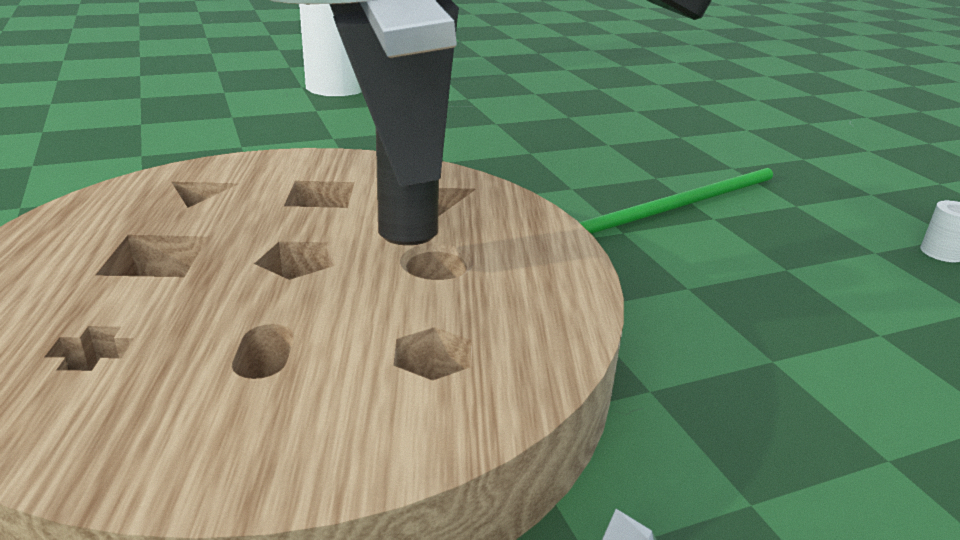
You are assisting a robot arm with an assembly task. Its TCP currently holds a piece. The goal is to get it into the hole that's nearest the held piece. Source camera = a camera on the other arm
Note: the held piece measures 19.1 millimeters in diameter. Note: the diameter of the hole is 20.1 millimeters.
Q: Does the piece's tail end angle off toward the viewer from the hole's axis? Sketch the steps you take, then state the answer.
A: If it were straight, the piece would be seen about 62° from end-on
It's seen about 71° from end-on
Its tail end leans 71 - 62 = 9° away from the viewer, so its tip points toward the viewer
Answer: No
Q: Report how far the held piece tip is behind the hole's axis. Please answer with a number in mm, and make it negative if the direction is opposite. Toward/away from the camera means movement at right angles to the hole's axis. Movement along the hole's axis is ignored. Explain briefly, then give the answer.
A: Tip at (408, 237), hole at (436, 261)
Gap along the axis ≈ 10.7 mm
Pushed straight in, it lands at (408, 266)
Its miss has a component of 5.6 px toward the viewer
Scale that way ≈ 1.53 px/mm
Offset = 5.6 / 1.53 = 3.7 mm
Answer: -3.7
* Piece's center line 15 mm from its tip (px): (408, 191)
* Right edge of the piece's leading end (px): (432, 237)
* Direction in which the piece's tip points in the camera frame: [-0.03, 0.93, 0.37]
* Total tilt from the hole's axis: 9°
